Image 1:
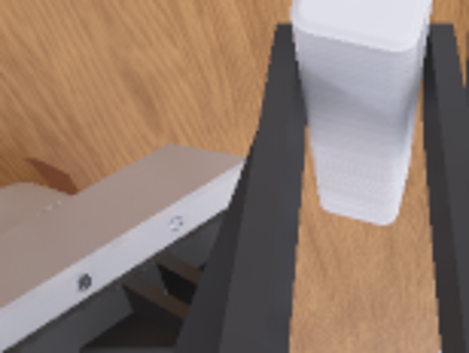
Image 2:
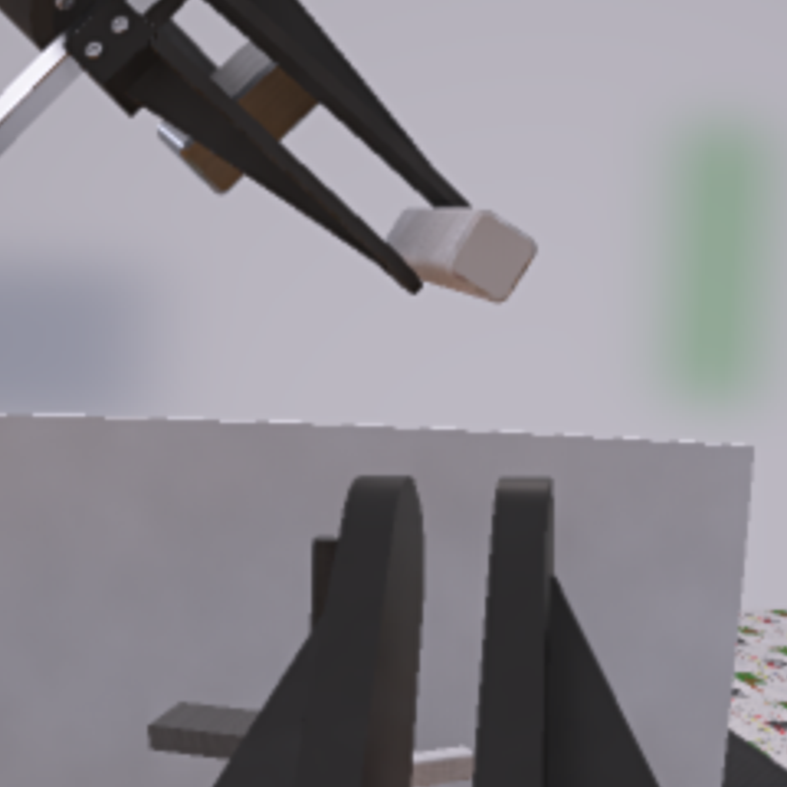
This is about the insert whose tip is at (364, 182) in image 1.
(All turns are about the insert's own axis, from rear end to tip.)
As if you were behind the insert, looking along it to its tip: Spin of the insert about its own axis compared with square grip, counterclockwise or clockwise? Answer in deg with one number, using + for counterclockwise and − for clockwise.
-14

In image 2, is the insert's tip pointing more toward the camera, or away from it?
toward

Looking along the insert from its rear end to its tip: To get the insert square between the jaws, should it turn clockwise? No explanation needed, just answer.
no
